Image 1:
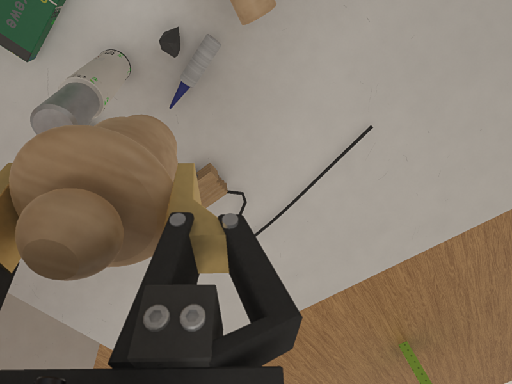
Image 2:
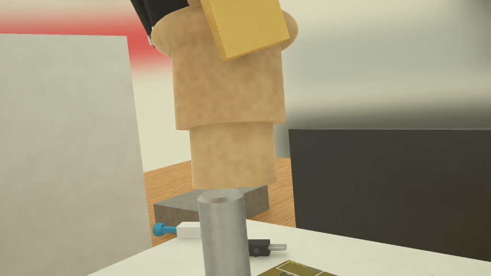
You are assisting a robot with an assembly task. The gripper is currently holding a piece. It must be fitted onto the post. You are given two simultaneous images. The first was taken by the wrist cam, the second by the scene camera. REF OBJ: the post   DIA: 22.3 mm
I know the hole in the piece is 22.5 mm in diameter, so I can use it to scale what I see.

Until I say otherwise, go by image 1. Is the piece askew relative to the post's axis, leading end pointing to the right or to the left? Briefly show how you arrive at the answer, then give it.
Leading end at x=145, y=145
50 mm back along its center line: x=105, y=194
If it were straight, that would be at x=128, y=202
The difference has a component of 20.6 px to the left
At about 2.87 px/mm, that's 20.6 / 2.87 = 7.2 mm
Its rear end leans asin(7.2 / 50) = 8° that way, so its leading end points to the right
Answer: right
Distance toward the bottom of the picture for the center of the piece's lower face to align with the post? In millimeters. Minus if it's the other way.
-7.3
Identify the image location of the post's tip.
x=53, y=127
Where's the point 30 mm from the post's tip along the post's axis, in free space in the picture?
x=27, y=153
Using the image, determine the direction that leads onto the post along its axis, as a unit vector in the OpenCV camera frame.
[-0.17, -0.55, 0.82]
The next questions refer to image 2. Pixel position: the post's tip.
x=220, y=192
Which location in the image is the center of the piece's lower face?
x=235, y=184
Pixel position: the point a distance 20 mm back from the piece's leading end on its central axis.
x=231, y=131
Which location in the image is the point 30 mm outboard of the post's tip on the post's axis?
x=213, y=130
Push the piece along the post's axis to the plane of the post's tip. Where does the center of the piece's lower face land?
x=238, y=220
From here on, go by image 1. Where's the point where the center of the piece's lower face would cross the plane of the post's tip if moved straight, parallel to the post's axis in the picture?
x=149, y=134
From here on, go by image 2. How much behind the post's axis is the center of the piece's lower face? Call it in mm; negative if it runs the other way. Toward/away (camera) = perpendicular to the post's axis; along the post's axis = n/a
-45.3
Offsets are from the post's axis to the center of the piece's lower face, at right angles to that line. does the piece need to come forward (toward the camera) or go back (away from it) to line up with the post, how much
back, 45.3 mm
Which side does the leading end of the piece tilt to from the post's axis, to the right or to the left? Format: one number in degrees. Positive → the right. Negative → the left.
-2
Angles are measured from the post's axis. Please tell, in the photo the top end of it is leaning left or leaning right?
right
